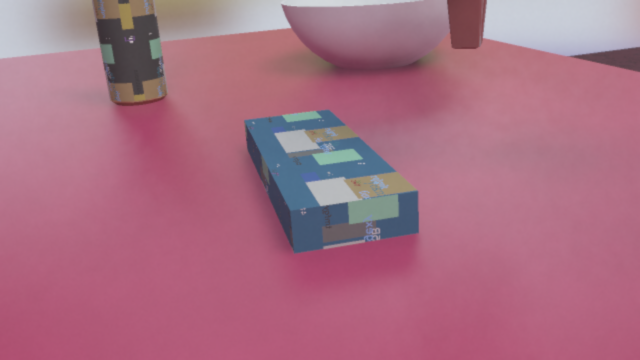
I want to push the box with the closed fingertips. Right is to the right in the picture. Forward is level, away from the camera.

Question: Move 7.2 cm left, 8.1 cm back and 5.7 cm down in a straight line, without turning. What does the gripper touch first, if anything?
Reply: The box
